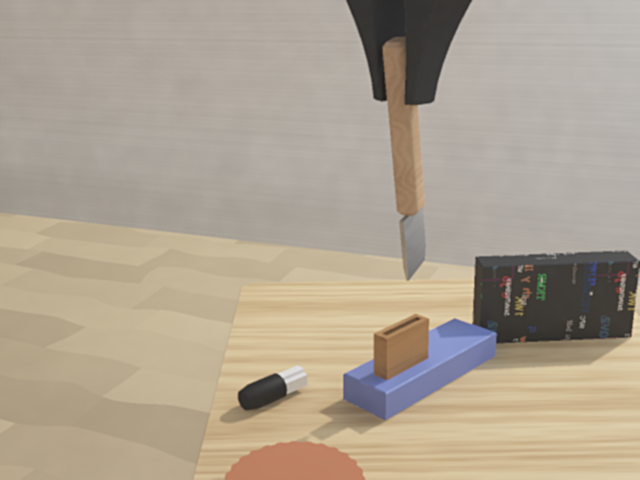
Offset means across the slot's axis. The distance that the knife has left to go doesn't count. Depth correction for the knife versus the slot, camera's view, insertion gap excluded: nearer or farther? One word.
nearer

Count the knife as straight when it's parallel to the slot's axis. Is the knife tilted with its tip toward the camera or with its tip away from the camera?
It's tilted 6° with its tip away from the camera.

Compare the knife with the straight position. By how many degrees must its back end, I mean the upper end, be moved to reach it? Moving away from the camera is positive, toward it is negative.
+6°

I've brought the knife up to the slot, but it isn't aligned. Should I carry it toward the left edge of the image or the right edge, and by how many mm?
The left edge, 6.8 mm

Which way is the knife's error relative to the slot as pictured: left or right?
Right

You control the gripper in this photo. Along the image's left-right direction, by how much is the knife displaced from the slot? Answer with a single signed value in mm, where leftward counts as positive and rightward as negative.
-6.8 mm

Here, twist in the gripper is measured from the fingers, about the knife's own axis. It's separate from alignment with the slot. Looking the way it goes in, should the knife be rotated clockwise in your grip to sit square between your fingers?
Yes

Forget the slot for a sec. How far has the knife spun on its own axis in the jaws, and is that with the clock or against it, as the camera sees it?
19 degrees against the clock

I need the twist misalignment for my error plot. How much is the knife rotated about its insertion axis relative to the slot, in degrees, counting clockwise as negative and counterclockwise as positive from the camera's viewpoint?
19°

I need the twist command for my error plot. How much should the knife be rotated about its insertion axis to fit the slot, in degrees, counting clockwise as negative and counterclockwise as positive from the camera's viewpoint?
-19°

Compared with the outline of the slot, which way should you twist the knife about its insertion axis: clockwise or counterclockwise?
Twist it clockwise.

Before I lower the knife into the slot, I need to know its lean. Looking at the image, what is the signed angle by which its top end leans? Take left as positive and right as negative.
5°

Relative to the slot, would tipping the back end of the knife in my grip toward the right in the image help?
Yes
